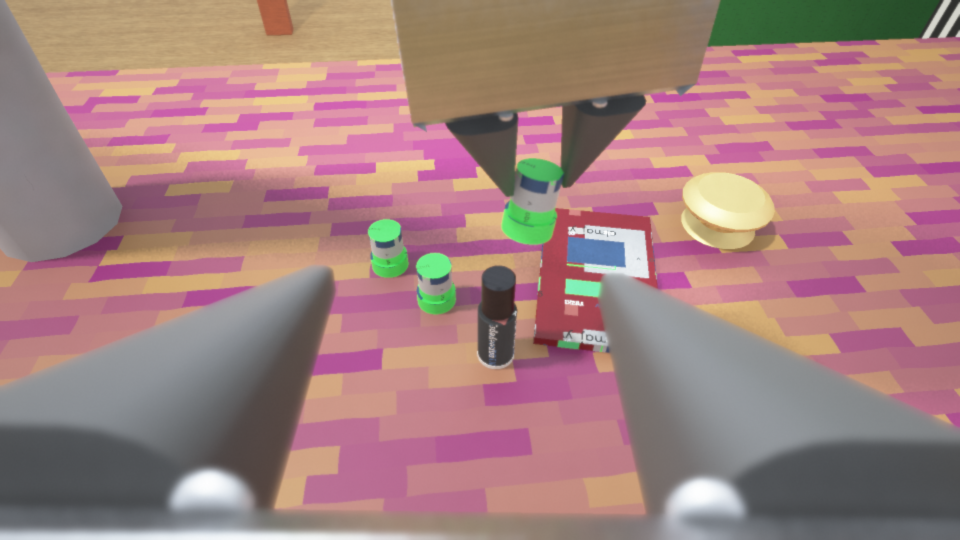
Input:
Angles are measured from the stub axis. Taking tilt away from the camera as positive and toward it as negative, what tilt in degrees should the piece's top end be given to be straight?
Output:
-9°

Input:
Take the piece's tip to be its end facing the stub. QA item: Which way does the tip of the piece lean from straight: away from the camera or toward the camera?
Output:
The tip leans 9° toward the camera.

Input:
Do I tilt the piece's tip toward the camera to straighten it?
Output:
No.

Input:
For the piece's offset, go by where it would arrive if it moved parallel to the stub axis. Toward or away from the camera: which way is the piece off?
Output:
Away from the camera

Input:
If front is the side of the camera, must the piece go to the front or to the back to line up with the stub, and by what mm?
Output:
To the front, 5 mm.

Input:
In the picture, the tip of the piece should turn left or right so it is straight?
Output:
right

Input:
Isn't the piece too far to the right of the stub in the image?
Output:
Yes

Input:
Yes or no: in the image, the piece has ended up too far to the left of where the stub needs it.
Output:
No
